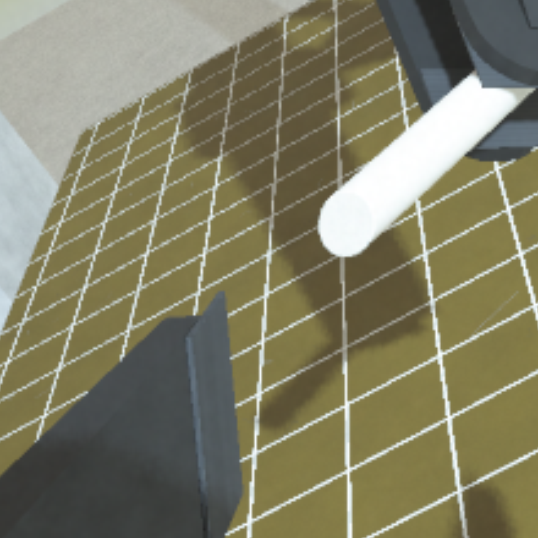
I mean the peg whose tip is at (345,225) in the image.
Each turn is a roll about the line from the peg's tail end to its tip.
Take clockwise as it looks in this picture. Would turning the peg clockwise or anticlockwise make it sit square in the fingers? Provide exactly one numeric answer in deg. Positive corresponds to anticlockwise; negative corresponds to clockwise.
4.6

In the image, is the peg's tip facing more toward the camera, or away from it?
toward

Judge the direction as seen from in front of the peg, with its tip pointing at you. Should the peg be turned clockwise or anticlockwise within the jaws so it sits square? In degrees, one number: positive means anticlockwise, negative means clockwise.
4.6

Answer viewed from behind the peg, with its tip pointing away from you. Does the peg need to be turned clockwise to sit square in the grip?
yes
